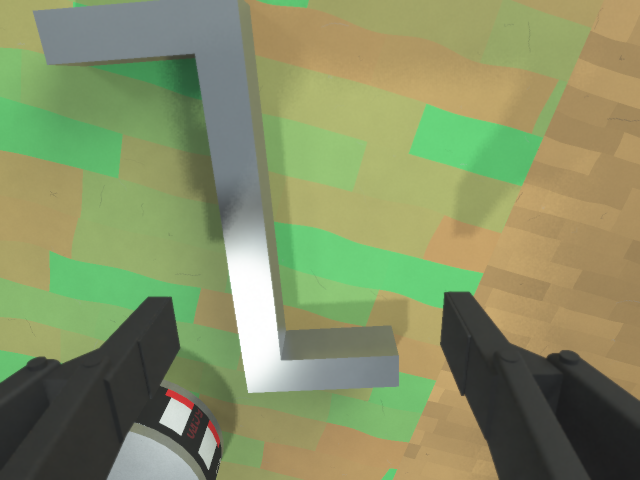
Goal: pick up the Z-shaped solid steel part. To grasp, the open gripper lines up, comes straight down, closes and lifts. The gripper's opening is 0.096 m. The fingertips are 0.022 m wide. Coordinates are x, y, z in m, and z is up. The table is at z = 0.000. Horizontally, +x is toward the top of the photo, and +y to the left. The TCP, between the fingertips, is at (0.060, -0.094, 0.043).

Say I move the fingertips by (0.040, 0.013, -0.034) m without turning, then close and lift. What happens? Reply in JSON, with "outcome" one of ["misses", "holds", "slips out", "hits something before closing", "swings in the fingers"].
{"outcome": "holds"}
